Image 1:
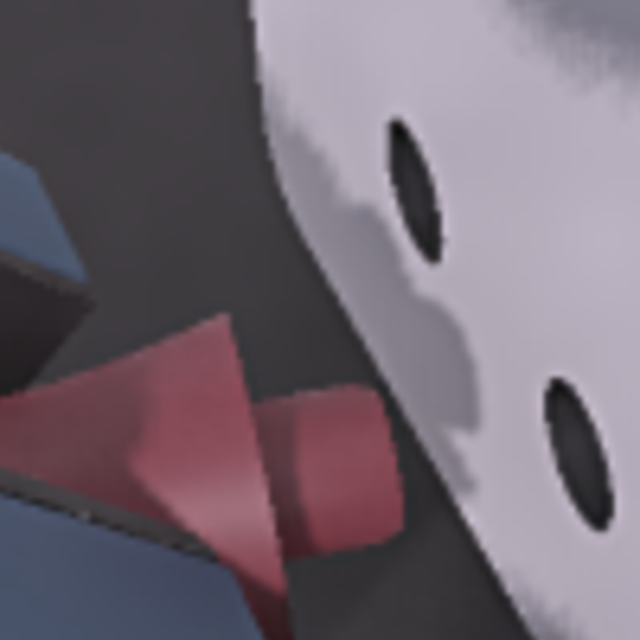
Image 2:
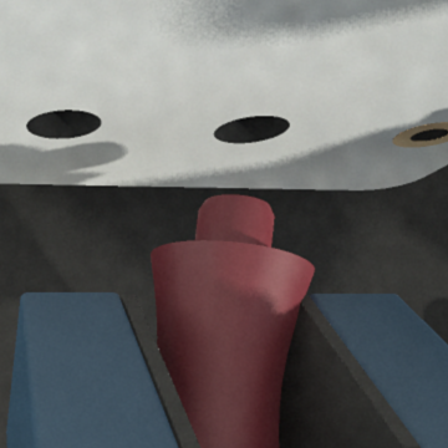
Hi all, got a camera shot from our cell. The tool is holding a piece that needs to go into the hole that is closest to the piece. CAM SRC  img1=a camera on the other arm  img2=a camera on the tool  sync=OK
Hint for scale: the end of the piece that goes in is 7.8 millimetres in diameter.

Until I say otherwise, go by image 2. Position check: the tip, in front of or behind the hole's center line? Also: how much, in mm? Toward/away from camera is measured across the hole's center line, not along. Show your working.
Image 2: tip at (236, 205), hole at (251, 130)
Image 1: tip at (389, 459), hole at (578, 455)
Let g be the gap along the axis, d the offset away from image 2's camera, and s the offset to the right in image 2
s ≈ -2.1 mm
In image 2 it looks 7.7 mm out along the axis: 0.94 g + 0.35 d = 7.7
In image 1 it looks -2.7 mm across the axis (down is positive): 0.9 d + 0.44 s = -2.7
Solving: g = 8.9 mm, d = -2.0 mm
Final answer: in front, 2.0 mm
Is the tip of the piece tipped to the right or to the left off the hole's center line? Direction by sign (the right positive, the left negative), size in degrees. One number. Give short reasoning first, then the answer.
Tip at (236, 205)
20 mm back along its center line: (215, 390)
If it were straight, that would be at (252, 393)
The difference has a component of 35.8 px to the left
At about 10.16 px/mm, that's 35.8 / 10.16 = 3.5 mm
Its tail end leans asin(3.5 / 20) = 10° that way, so its tip points to the right
Final answer: +10
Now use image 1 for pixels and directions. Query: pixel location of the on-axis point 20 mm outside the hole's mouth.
(197, 580)
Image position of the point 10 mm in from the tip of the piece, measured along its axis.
(187, 498)
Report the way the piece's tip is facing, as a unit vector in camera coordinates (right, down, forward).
[0.97, -0.21, 0.11]
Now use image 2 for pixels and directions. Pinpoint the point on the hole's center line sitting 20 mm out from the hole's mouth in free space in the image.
(266, 308)
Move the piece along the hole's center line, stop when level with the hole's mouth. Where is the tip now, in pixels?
(230, 126)
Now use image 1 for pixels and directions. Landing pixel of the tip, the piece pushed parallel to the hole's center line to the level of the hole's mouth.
(555, 405)
